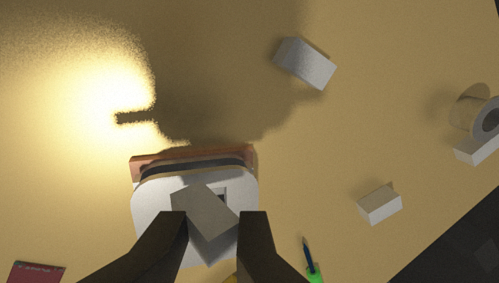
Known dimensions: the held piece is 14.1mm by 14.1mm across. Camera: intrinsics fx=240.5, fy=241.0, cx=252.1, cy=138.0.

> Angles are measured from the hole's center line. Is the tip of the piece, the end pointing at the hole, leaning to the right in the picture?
No

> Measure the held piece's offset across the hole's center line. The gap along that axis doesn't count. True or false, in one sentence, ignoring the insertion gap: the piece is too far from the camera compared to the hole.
False, it is not too far from the camera.

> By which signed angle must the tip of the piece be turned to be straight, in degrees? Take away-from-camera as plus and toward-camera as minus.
+9°

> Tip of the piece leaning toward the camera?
Yes

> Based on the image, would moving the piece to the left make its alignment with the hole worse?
Yes

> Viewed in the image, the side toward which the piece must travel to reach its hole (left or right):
Right
